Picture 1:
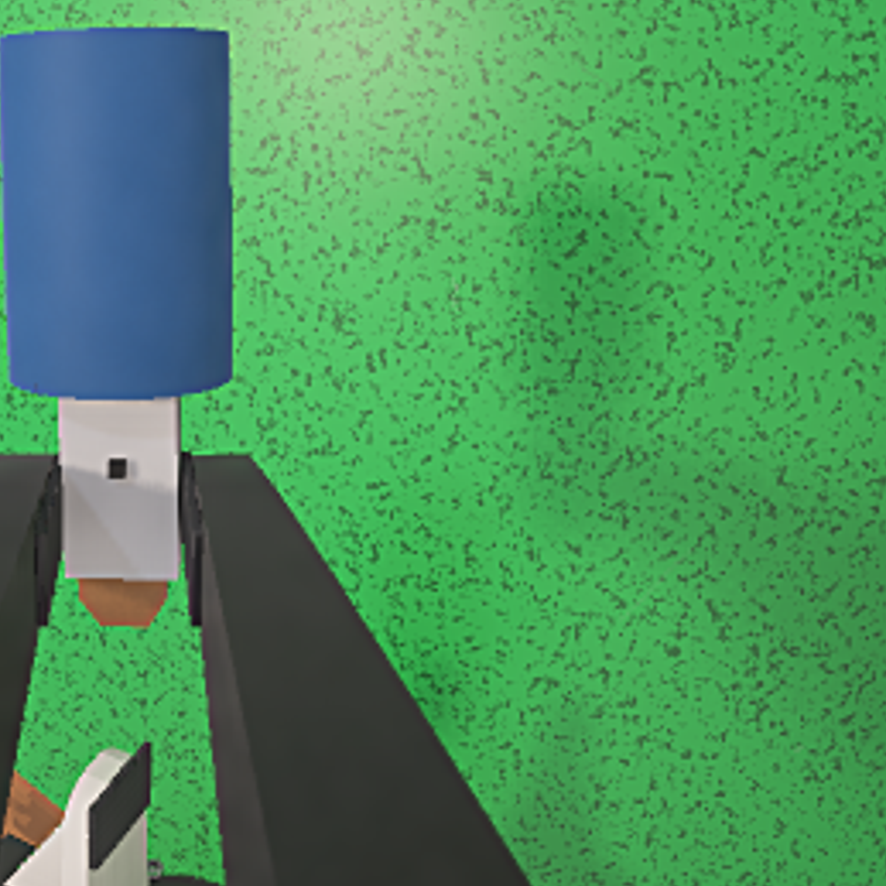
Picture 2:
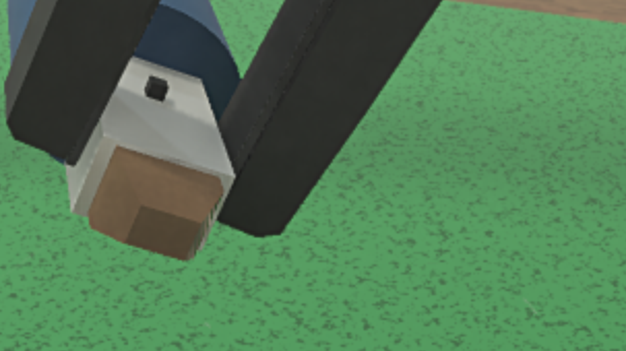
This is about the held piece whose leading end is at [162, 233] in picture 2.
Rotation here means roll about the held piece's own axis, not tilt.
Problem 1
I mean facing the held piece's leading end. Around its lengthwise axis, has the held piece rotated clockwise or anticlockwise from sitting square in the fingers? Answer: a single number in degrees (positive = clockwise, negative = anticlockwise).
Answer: -5
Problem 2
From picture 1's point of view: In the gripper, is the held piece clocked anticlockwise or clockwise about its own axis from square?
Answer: Clockwise
